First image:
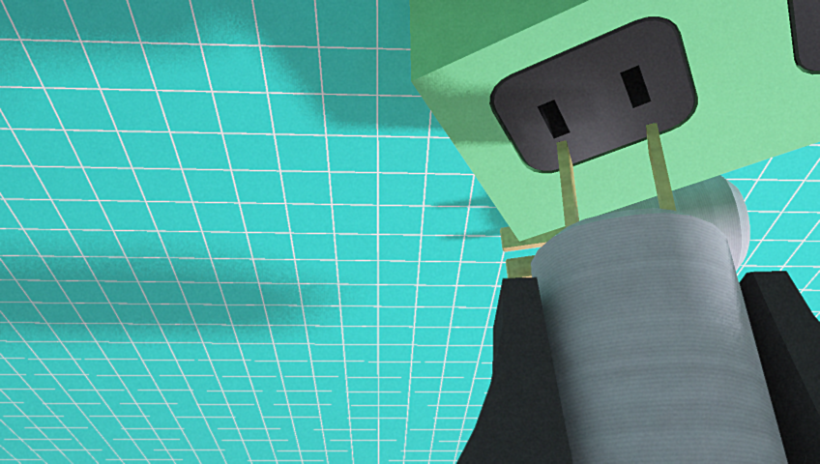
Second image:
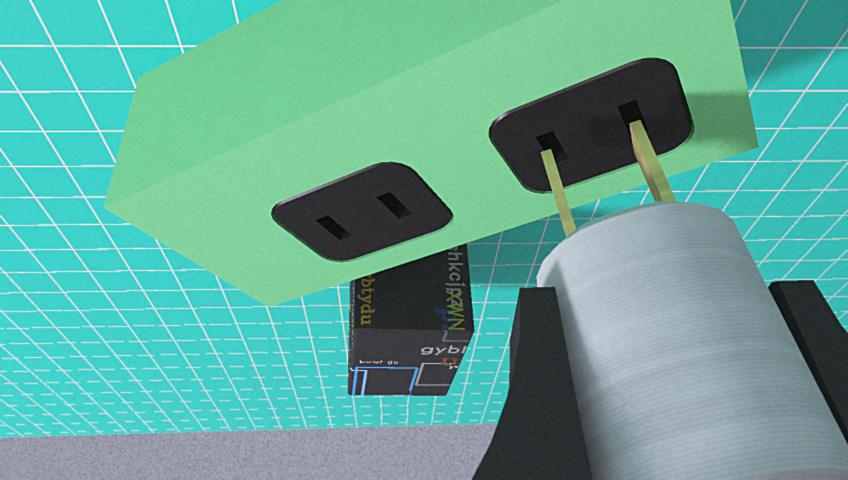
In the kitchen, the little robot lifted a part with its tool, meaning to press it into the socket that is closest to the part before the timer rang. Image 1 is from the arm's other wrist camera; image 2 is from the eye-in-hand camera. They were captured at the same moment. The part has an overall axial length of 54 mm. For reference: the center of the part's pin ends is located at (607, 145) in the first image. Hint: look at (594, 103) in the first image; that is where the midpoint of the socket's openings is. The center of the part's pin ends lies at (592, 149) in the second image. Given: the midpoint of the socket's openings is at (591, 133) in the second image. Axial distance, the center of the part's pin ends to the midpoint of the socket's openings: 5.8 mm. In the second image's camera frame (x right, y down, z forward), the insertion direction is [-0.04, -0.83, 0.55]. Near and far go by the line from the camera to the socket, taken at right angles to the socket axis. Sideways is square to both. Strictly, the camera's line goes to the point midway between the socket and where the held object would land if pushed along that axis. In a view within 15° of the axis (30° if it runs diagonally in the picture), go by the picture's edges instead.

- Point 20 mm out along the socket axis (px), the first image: (622, 201)
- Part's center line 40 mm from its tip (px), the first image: (649, 404)
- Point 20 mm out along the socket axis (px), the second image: (617, 242)
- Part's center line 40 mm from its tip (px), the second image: (687, 406)
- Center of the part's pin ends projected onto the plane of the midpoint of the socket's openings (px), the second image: (585, 119)
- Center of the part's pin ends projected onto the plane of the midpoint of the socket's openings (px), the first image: (600, 119)
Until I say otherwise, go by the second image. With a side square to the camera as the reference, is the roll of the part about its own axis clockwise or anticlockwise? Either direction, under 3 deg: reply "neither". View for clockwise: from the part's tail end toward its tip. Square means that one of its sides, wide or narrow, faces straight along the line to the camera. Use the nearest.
Clockwise
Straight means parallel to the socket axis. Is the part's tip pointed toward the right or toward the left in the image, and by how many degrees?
Toward the left, 5°
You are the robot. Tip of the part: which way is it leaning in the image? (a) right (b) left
b
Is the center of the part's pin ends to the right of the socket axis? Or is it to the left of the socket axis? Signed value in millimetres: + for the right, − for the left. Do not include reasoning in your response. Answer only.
-0.4
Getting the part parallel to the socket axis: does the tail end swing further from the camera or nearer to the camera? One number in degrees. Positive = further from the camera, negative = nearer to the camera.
4
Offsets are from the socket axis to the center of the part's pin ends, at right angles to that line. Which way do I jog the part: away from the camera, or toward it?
away
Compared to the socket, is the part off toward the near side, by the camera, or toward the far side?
Toward the near side, 3.5 mm.
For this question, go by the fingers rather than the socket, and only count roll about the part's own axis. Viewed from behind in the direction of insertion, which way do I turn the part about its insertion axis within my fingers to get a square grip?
Clockwise
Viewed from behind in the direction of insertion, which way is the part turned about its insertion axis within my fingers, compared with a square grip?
Anticlockwise
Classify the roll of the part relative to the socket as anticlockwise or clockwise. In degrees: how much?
Clockwise, 9 deg
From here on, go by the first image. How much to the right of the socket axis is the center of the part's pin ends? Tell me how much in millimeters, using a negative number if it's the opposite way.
0.2
